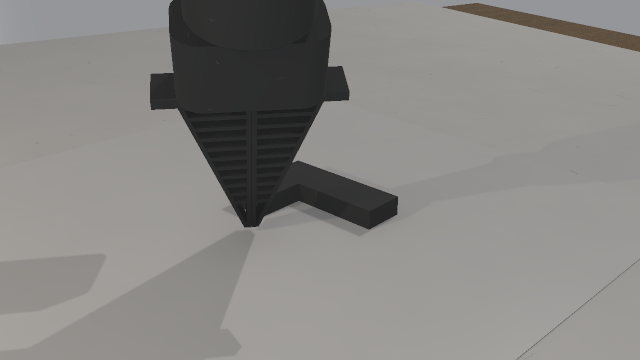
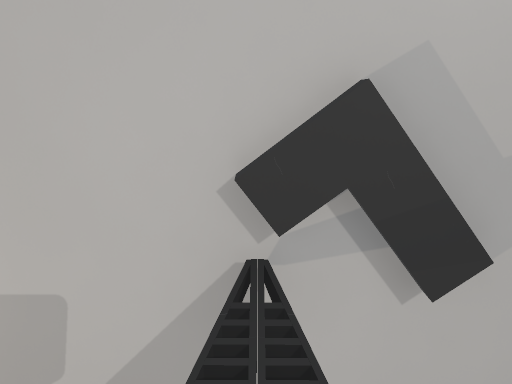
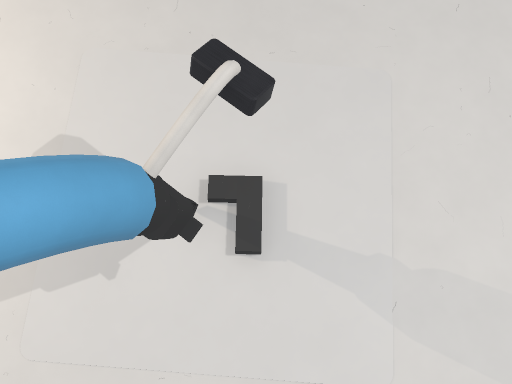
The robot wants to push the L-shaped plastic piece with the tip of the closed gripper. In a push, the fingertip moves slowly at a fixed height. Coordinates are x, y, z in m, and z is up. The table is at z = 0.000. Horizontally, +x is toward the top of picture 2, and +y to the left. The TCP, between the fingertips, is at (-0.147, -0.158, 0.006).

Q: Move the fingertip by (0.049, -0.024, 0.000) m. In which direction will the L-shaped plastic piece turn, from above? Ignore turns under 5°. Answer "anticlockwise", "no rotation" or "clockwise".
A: clockwise
